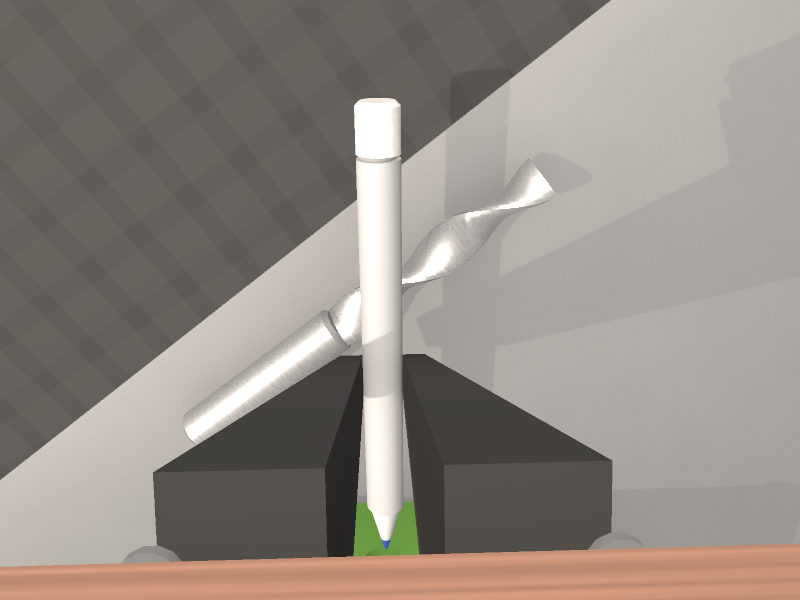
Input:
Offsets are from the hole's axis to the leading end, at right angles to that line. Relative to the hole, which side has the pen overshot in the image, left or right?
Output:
Right
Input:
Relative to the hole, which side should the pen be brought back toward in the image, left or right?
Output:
Left
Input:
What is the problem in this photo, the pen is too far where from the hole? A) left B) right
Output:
B
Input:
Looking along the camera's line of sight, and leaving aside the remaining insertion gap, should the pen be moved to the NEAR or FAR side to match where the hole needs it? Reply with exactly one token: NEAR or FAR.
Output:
NEAR
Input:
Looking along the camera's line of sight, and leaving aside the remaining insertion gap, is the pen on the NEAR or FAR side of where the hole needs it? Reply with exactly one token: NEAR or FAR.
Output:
FAR
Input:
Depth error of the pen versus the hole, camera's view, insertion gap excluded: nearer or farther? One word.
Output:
farther
